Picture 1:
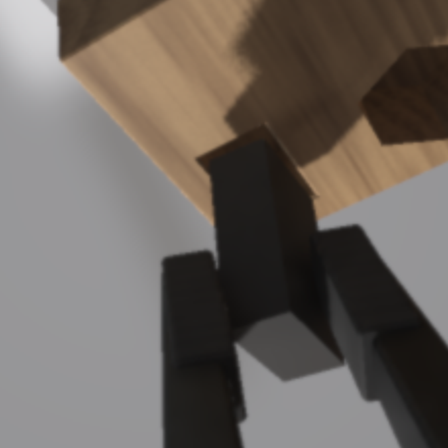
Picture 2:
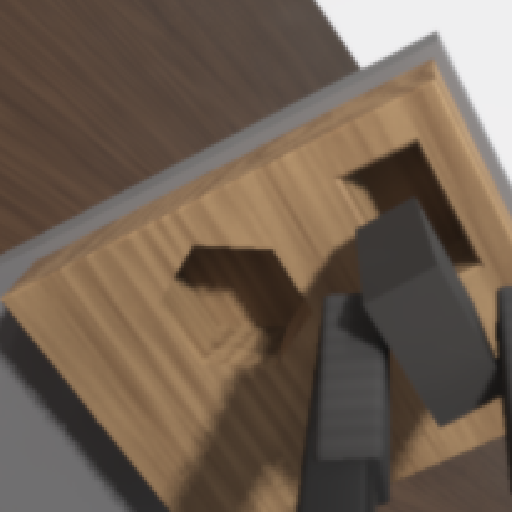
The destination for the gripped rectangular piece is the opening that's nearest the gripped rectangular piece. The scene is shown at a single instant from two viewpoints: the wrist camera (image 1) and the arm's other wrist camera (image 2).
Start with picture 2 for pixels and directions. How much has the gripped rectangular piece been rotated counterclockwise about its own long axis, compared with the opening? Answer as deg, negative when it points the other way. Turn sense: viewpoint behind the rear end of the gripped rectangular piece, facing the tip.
1.0
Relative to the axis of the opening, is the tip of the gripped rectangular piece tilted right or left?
left
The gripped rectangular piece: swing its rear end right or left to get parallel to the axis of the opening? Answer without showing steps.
left
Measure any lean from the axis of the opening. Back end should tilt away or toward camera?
away
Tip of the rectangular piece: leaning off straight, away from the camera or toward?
Away
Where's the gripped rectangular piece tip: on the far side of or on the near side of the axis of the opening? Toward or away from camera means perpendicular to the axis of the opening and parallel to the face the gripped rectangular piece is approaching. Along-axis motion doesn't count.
far side
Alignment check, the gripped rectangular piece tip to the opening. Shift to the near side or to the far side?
near side
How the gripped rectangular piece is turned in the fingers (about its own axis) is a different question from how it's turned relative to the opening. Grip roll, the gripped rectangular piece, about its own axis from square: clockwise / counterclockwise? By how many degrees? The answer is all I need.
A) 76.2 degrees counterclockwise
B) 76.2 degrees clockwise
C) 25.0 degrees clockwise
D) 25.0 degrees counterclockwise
D
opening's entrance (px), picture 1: (259, 178)
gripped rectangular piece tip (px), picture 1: (262, 180)
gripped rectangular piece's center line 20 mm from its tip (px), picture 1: (277, 286)
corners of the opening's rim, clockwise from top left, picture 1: (198, 159), (265, 125), (316, 196), (255, 224)
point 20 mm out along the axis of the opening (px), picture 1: (286, 271)
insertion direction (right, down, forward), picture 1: [-0.10, -0.71, 0.70]
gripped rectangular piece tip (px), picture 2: (415, 266)
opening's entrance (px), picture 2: (411, 224)
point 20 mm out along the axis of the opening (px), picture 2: (410, 278)
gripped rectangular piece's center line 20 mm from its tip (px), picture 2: (430, 317)
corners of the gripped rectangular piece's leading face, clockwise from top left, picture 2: (355, 229), (414, 196), (473, 302), (417, 333)
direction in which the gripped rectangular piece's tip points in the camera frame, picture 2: [-0.13, -0.39, 0.91]
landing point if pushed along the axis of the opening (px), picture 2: (416, 254)
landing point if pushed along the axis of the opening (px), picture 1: (256, 159)
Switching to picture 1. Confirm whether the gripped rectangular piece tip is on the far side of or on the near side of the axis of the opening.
near side
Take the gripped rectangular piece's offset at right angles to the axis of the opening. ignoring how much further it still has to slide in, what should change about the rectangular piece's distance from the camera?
make it farther
